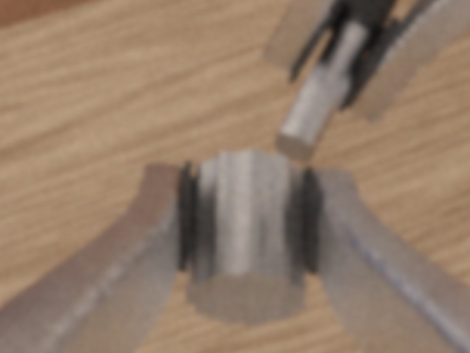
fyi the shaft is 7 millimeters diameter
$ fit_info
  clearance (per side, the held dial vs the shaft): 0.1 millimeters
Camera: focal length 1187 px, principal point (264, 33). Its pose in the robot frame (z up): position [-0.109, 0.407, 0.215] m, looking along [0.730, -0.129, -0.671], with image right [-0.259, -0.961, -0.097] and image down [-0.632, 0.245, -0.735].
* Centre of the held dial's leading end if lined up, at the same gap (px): (272, 189)
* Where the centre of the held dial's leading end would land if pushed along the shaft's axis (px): (270, 140)
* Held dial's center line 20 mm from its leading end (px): (247, 297)
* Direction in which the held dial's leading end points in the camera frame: [0.00, -0.79, 0.62]

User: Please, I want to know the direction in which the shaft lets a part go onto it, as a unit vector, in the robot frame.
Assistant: [0.78, -0.63, 0.04]
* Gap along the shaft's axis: 8.7 mm
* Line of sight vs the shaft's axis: 56 degrees
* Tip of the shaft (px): (293, 148)

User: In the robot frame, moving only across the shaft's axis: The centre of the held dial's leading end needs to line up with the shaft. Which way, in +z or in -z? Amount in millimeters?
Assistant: -z, 0.6 mm
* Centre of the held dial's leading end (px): (248, 180)

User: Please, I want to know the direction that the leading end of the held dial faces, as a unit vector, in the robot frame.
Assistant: [0.95, -0.28, 0.16]
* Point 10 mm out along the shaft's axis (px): (269, 195)
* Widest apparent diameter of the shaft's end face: 43 px
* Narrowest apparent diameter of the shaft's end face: 24 px

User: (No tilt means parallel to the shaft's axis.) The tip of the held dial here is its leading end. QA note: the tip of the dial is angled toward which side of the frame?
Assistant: Left

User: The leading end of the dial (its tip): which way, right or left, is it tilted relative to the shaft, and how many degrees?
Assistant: Left, 23°
